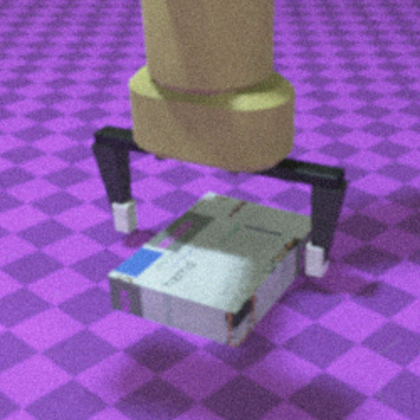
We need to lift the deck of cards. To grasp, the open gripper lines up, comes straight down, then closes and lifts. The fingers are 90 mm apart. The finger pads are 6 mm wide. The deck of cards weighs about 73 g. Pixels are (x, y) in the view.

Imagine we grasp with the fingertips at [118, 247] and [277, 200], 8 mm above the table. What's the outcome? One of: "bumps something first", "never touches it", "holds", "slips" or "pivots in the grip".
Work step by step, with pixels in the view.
Way in: clear.
The fingers overlap it by 10 mm from their tips.
They meet a corner or a slope.
That's too steep for friction to hold.
Answer: slips
